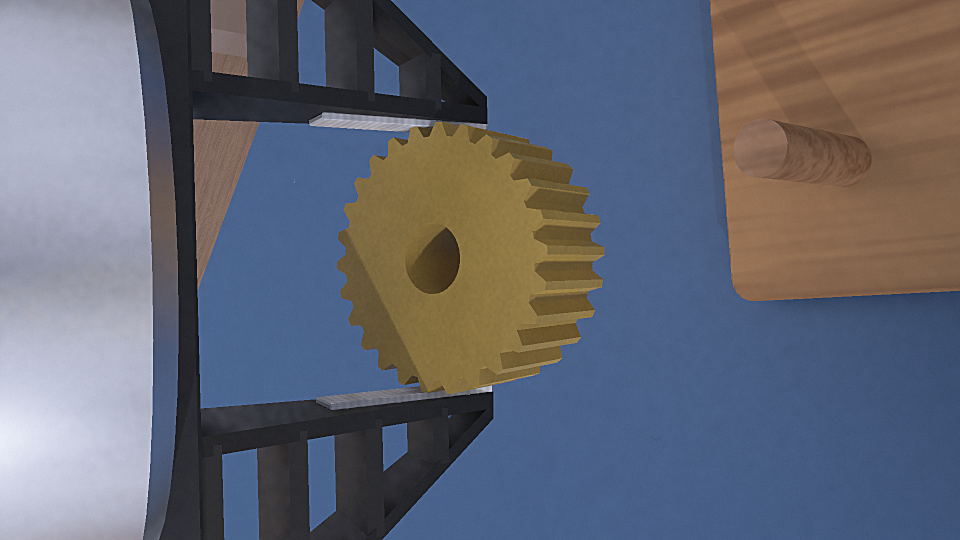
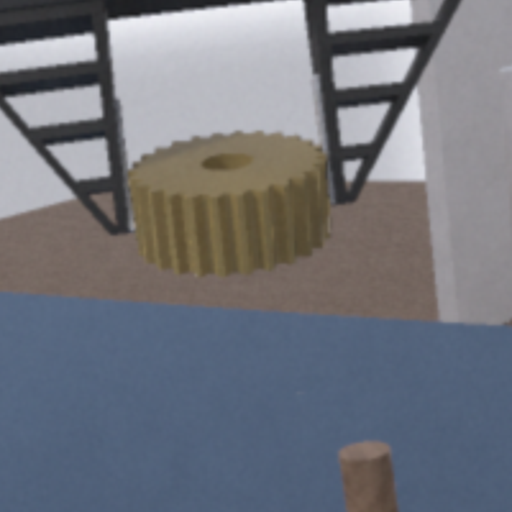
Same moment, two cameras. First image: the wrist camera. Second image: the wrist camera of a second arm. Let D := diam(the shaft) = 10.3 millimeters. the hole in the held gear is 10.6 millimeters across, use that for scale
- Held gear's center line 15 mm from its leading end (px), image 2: (227, 167)
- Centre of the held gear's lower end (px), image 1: (495, 258)

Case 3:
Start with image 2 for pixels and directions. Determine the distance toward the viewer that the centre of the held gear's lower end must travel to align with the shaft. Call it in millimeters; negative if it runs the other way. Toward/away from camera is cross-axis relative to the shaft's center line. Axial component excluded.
+23.1

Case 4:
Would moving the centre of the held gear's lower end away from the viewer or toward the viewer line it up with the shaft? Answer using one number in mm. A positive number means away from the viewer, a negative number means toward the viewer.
-23.1
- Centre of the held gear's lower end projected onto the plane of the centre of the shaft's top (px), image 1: (646, 256)

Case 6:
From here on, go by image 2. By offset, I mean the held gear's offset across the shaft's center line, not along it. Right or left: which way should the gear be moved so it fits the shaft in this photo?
right
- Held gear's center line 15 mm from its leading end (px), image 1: (437, 258)
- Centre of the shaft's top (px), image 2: (364, 450)
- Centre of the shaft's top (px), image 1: (759, 148)

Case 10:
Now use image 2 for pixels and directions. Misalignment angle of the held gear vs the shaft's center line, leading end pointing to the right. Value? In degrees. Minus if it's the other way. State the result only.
-2

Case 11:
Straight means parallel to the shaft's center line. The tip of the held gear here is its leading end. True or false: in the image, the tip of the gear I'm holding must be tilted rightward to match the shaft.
True

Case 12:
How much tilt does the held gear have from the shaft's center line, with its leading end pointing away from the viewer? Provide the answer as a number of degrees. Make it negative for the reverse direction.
+12

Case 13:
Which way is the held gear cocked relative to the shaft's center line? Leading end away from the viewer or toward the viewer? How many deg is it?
Away, 12°
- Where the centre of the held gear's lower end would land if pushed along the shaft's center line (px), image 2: (260, 427)
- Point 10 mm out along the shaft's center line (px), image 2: (358, 402)
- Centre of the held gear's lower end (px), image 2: (234, 237)
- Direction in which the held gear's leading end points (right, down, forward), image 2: [0.00, 0.93, 0.37]
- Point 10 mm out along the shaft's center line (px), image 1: (728, 143)
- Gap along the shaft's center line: 40.9 mm
